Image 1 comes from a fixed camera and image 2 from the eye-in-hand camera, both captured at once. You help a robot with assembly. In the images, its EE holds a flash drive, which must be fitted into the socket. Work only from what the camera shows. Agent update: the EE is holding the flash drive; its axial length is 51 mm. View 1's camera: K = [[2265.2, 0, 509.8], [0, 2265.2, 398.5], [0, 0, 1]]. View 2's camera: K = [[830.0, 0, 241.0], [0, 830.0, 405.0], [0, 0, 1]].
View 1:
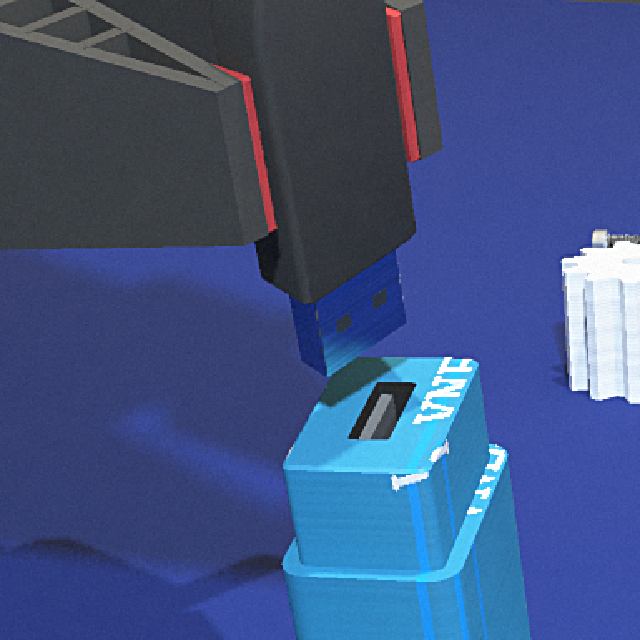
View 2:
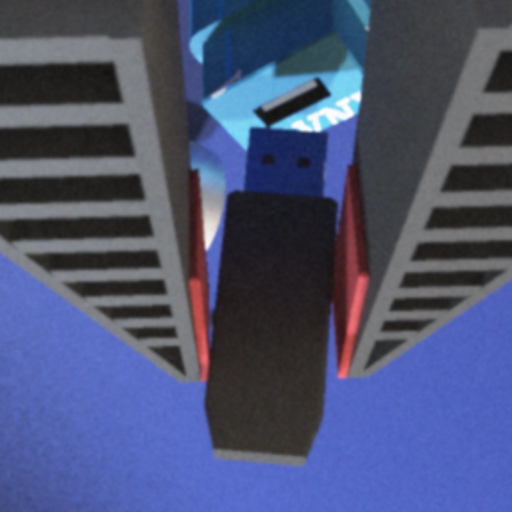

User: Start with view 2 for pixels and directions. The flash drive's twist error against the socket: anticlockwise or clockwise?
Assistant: The twist error is clockwise.
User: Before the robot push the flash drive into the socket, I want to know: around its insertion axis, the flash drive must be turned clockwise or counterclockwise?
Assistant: Counterclockwise
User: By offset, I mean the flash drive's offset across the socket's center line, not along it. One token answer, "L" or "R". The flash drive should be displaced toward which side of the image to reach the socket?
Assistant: R
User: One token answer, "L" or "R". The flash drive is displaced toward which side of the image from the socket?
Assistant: L
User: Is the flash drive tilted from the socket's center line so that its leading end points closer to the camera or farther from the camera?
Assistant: closer
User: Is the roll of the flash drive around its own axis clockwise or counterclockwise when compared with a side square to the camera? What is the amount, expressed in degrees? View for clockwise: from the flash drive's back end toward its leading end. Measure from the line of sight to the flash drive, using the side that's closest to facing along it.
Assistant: counterclockwise, 1°
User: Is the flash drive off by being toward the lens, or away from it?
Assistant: Toward the lens, 1.9 mm.
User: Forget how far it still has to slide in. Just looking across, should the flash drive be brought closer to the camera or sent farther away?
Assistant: farther away
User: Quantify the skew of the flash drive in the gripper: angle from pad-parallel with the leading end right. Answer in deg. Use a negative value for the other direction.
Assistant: 7
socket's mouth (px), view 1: (382, 410)
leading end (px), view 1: (354, 342)
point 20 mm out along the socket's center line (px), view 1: (357, 250)
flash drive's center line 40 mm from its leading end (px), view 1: (302, 33)
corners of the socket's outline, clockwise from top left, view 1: (376, 381), (417, 382), (388, 440), (346, 438)
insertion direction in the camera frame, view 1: [0.11, 0.86, 0.50]
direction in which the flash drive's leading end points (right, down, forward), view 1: [0.08, 0.74, 0.66]
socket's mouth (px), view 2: (291, 103)
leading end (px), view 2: (288, 136)
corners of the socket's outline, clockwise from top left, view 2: (251, 110), (318, 76), (333, 95), (267, 128)
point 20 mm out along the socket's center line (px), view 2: (298, 203)
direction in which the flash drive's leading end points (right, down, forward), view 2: [0.09, -0.96, 0.27]
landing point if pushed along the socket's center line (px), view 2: (285, 94)
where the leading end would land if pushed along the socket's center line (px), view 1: (365, 409)
